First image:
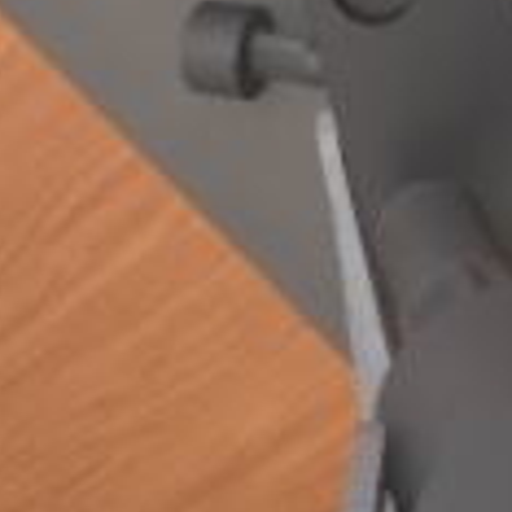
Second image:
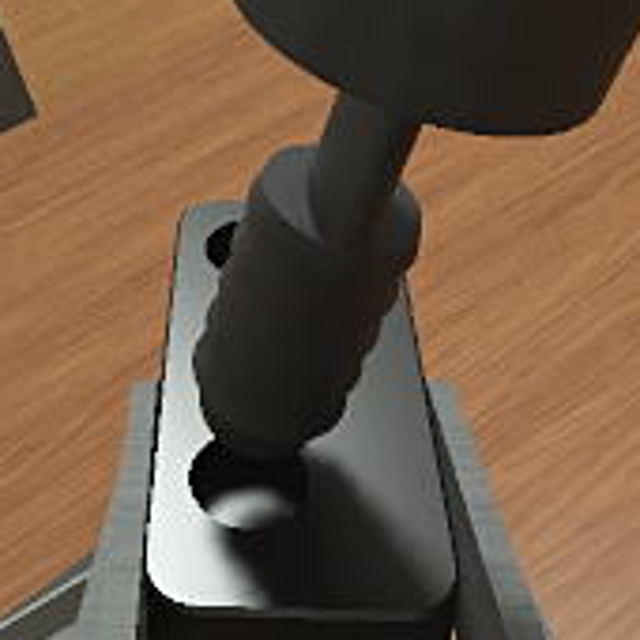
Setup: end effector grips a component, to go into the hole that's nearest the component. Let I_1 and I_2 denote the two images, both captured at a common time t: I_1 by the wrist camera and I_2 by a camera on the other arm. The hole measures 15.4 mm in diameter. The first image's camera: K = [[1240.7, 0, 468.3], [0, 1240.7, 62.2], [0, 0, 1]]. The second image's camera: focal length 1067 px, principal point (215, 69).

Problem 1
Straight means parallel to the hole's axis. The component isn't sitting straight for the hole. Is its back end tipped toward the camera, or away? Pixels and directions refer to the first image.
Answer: Toward

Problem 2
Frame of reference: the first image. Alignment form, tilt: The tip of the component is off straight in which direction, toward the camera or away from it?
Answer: The tip is off straight by 2° away from the camera.

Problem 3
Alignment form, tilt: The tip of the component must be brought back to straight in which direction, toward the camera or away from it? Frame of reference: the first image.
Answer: The tip must be brought back 2° toward the camera.

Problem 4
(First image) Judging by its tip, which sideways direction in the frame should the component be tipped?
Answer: Right

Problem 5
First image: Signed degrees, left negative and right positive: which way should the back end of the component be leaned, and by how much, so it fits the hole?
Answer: -15°

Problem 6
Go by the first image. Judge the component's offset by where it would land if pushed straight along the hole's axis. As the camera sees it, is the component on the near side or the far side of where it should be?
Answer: the near side

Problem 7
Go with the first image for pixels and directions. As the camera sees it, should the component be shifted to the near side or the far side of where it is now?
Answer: the far side
